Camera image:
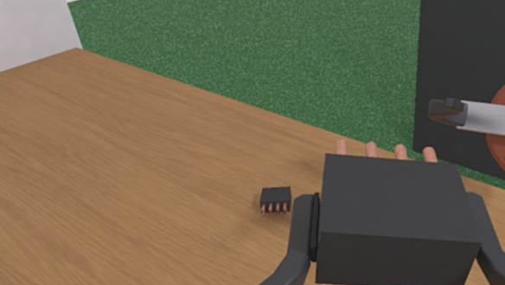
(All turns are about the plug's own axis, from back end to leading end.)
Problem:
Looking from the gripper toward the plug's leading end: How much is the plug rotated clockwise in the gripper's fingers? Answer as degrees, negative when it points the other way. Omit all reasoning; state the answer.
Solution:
6.9

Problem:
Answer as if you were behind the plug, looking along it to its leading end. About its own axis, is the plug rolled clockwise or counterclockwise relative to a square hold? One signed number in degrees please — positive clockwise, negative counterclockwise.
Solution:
6.9

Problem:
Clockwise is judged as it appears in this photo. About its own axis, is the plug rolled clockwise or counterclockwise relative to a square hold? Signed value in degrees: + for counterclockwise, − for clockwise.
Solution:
-6.9

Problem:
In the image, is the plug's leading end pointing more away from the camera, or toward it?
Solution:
Away

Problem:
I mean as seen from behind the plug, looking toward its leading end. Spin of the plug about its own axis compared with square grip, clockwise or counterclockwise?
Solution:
Clockwise
